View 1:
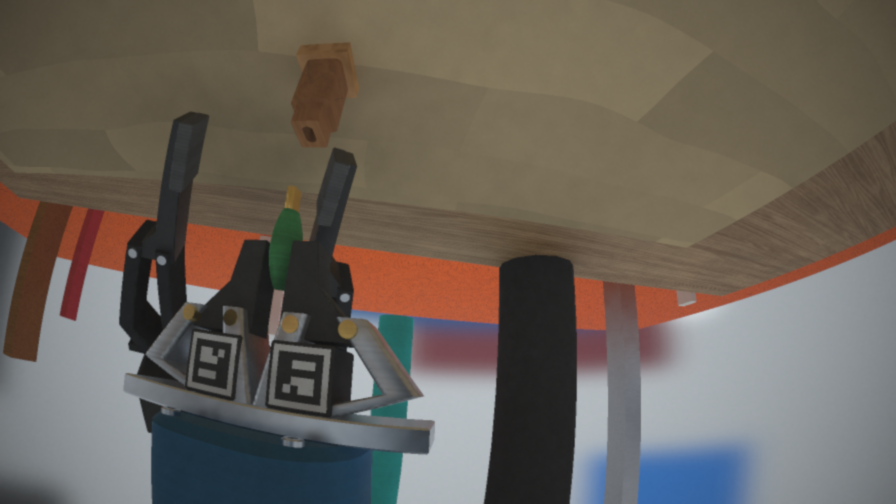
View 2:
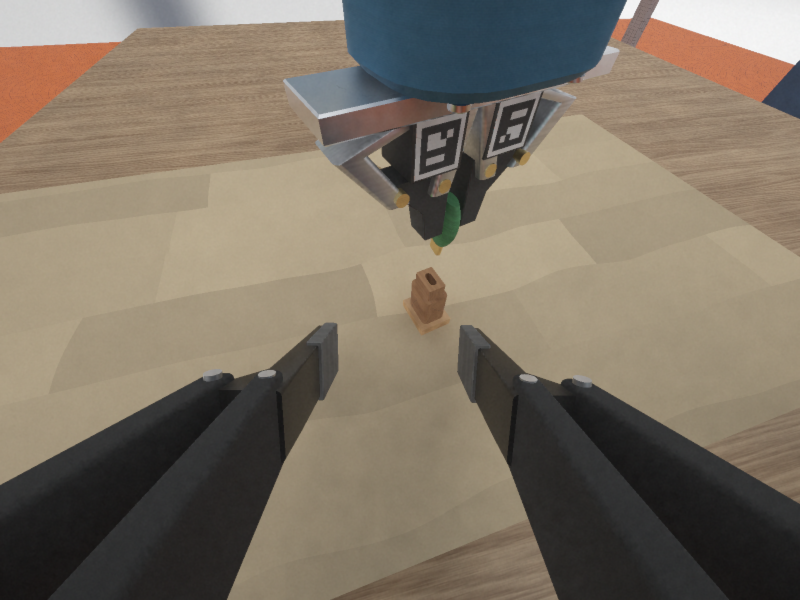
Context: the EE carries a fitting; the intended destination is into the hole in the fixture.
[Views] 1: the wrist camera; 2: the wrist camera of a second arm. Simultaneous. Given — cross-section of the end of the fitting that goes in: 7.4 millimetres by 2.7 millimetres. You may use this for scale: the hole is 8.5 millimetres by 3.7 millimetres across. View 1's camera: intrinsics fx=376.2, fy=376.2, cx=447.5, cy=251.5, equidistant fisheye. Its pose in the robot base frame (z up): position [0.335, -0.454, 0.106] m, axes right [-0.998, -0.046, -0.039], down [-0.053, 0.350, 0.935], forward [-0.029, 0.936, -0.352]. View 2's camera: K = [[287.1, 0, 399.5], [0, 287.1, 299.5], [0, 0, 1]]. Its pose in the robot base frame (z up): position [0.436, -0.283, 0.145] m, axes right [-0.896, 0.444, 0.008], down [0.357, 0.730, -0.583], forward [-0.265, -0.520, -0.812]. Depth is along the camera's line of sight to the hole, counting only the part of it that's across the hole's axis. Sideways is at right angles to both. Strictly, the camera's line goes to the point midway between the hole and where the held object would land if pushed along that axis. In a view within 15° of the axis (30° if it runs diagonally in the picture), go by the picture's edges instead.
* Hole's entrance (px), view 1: (309, 134)
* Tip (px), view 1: (294, 189)
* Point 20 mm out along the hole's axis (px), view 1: (295, 187)
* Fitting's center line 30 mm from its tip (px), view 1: (282, 290)
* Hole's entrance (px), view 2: (430, 279)
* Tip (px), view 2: (434, 249)
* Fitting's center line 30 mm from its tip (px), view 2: (451, 199)
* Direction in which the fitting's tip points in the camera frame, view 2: [-0.09, 0.44, 0.89]
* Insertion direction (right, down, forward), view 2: [-0.01, 0.58, 0.81]
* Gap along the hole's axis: 20.8 mm
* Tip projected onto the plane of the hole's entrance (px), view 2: (430, 279)
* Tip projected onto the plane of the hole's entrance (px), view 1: (309, 134)
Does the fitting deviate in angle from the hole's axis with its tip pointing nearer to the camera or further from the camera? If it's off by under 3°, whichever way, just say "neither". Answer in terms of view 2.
Further
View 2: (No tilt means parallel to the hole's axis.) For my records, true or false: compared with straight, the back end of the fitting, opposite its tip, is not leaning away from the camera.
True
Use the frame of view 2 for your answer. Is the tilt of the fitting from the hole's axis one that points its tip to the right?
No
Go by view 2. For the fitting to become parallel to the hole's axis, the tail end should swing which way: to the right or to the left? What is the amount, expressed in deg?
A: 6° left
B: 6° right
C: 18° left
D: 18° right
A
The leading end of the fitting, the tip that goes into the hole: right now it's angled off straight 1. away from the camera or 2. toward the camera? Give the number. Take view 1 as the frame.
2
